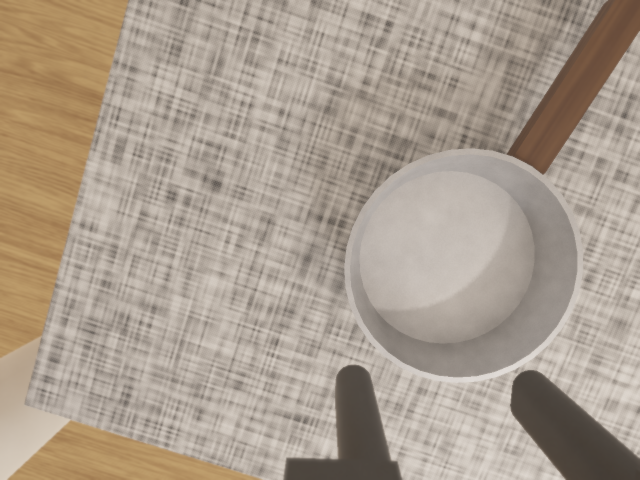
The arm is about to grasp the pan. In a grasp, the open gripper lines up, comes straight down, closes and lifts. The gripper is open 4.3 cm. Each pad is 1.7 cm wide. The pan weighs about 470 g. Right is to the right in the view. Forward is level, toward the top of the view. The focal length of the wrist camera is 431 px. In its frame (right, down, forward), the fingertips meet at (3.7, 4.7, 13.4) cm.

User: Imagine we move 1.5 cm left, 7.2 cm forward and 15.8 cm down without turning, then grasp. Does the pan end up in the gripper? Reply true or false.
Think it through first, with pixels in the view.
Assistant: Open fingertips: (323, 170) and (388, 172)
Their height above the table: 1.5 cm
Way in: a finger hits the pan at (408, 164).
Answer: false

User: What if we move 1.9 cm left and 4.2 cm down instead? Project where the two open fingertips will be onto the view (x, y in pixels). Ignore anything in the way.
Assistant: (312, 339) and (417, 342)

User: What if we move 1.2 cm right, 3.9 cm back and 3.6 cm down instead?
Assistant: (389, 437) and (495, 440)

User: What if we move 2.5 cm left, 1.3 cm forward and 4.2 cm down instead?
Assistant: (298, 308) and (405, 311)

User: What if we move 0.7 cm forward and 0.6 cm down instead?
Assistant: (368, 358) and (502, 362)
